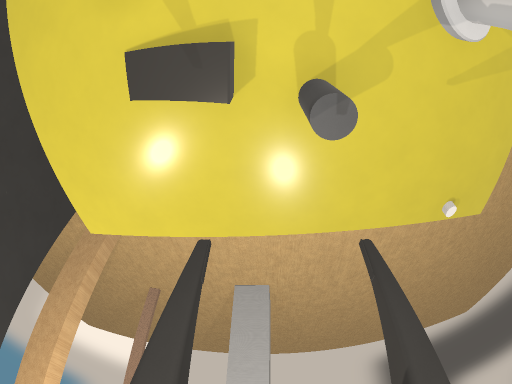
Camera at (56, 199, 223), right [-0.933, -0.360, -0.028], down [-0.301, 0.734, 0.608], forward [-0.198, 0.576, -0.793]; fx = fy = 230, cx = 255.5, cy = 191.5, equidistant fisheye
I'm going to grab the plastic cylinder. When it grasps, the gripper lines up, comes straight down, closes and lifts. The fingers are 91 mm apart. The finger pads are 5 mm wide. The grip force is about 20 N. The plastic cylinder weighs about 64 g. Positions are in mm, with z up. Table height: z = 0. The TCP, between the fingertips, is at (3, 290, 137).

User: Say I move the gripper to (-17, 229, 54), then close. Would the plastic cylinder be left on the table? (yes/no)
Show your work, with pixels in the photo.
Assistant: Open fingertips: (276, 113) and (384, 121)
Their height above the table: 54 mm
Way in: clear.
The fingers overlap it by 8 mm from their tips.
Width at the pads: 37 mm
Once gripped, the pads press on it head-on.
Weight: about 64 g
Center of mass: (324, 105), 2 mm horizontally from the middle of where it's gripped
The pads can hold that.
Answer: no
